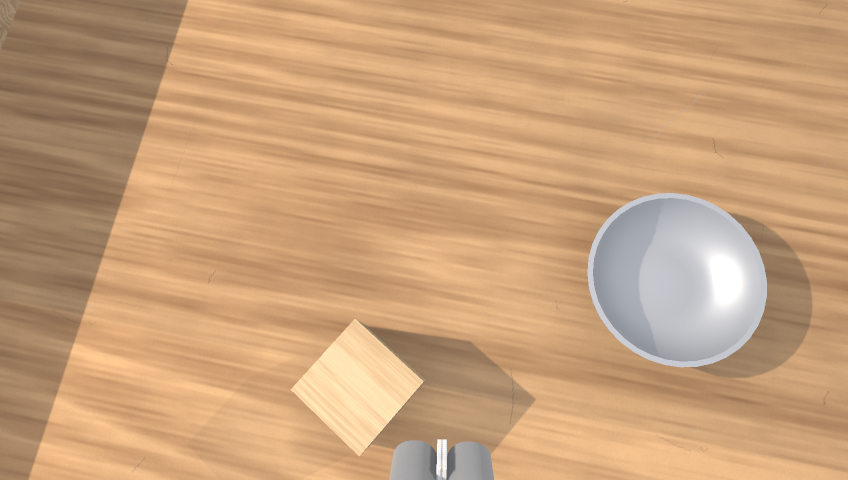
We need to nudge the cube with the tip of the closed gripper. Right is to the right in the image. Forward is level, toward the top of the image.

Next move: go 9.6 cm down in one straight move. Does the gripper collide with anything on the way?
No.
